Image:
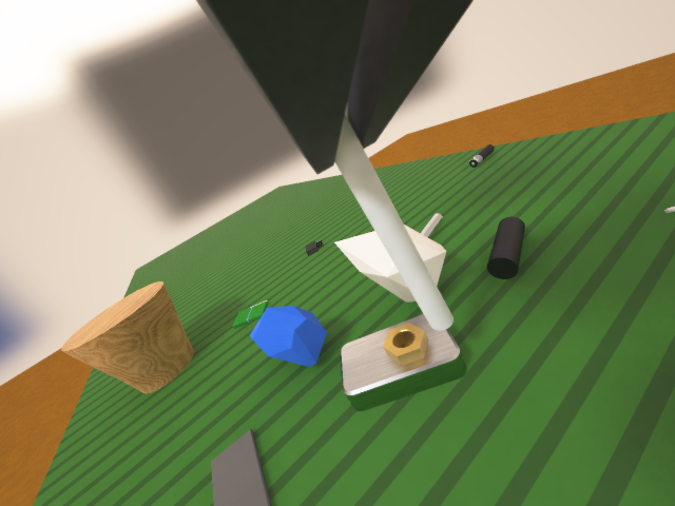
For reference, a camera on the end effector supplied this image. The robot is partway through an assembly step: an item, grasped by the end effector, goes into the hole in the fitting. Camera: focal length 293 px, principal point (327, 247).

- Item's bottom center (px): (441, 321)
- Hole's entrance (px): (403, 338)
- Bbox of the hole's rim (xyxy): [392, 330, 414, 347]
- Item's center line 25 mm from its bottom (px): (417, 278)
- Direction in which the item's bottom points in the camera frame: [0.52, 0.77, 0.37]
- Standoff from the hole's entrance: 10.3 mm
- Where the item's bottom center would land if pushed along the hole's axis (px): (448, 338)
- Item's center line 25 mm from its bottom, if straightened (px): (422, 274)

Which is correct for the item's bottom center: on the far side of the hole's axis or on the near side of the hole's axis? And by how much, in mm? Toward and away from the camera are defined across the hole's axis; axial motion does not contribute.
9.3 mm to the near side

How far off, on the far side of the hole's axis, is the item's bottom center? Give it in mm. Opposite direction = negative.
-9.3

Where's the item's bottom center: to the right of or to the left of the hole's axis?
Right

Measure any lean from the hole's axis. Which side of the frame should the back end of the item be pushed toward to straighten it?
Right

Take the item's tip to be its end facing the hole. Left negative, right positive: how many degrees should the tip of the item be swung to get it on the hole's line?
-5.8°

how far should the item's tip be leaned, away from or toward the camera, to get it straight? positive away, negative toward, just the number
-2.4°

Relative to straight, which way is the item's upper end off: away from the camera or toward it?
Its upper end is off toward the camera.
